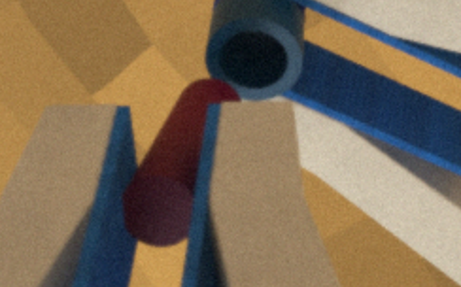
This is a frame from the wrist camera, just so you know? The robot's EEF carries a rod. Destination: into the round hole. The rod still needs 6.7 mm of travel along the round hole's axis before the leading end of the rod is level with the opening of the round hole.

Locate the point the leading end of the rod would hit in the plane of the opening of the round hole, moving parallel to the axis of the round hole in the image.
[214, 84]
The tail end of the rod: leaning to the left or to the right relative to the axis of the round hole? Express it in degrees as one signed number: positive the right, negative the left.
-7
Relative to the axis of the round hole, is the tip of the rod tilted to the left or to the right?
right
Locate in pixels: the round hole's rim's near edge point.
[257, 31]
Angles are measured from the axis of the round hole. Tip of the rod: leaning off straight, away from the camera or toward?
Away
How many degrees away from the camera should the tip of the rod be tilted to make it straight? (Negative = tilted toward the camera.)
-12°
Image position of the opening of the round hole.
[253, 60]
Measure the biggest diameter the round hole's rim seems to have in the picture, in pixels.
69 px
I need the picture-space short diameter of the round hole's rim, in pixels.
58 px
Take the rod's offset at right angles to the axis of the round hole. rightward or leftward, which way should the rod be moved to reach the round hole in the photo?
rightward
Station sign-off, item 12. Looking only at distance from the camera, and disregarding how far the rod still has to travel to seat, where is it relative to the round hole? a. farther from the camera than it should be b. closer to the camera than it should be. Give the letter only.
a
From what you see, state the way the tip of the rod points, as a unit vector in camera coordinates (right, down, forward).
[0.05, -0.33, 0.94]
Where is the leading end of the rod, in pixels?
[210, 109]
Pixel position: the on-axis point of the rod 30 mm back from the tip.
[167, 193]
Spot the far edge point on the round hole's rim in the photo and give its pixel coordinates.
[249, 88]
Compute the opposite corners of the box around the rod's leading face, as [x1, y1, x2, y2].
[177, 78, 243, 139]
